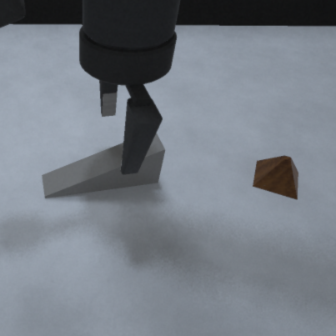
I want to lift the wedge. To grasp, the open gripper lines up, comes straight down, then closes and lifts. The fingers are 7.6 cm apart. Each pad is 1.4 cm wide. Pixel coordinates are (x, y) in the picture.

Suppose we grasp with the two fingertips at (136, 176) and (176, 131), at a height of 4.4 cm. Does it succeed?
No.
